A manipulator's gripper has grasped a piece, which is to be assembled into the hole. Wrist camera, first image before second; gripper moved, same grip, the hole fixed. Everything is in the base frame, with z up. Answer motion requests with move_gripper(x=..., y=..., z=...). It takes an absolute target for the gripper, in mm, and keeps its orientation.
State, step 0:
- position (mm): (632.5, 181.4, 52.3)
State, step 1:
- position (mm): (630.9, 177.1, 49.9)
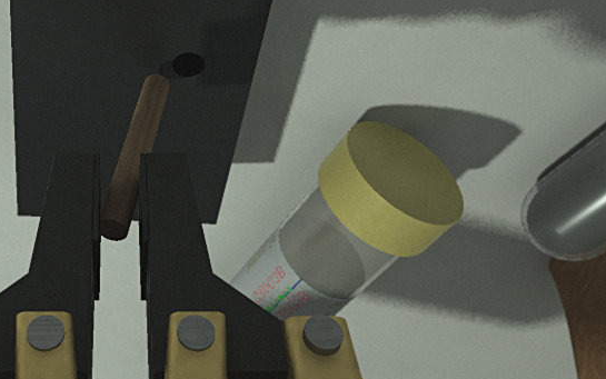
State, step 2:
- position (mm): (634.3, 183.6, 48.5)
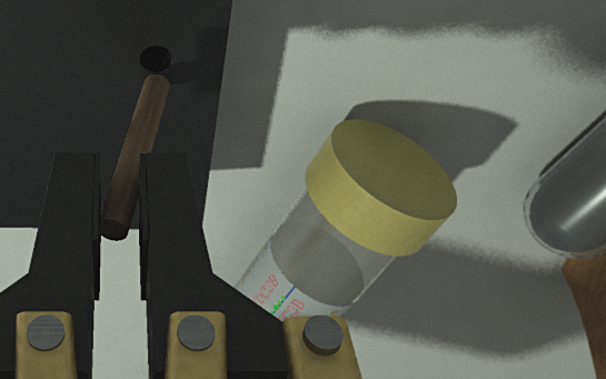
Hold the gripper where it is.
move_gripper(x=634.3, y=183.6, z=48.5)
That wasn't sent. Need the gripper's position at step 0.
(632.5, 181.4, 52.3)
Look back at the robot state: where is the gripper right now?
(634.3, 183.6, 48.5)
